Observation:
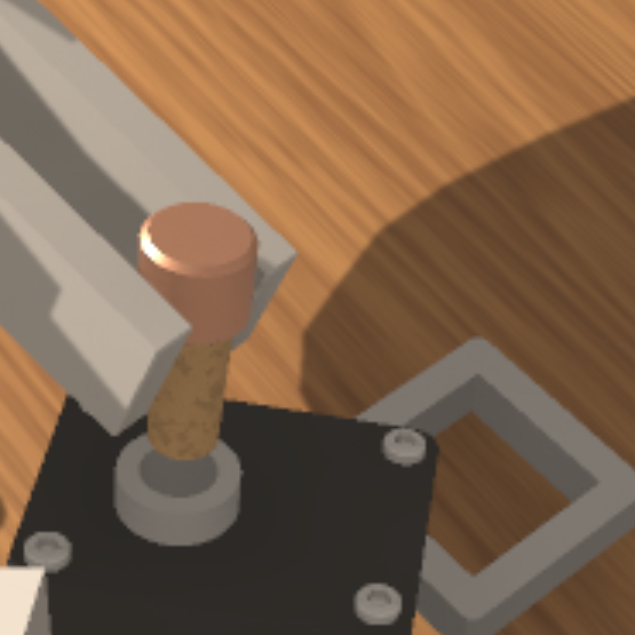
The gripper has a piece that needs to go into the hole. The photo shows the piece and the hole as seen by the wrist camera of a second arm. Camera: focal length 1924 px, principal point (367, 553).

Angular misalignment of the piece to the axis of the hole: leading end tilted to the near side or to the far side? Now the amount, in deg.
Far side, 1°

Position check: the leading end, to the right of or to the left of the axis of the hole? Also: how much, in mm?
Right, 0.4 mm

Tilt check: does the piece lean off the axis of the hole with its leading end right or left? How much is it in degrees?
Left, 2°

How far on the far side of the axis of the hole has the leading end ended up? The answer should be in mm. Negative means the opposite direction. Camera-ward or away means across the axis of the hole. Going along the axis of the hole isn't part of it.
-0.8

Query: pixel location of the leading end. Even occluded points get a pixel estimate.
(183, 435)

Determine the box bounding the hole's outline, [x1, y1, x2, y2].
[139, 443, 218, 497]

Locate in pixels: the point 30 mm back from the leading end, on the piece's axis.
(196, 272)

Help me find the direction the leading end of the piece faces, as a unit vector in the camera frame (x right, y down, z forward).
[-0.13, 0.68, 0.72]

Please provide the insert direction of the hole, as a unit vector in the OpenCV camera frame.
[-0.10, 0.70, 0.71]

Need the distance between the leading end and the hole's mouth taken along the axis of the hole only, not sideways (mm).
7.6 mm

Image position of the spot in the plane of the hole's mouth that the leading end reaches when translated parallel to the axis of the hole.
(181, 474)

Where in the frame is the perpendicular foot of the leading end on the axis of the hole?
(180, 431)
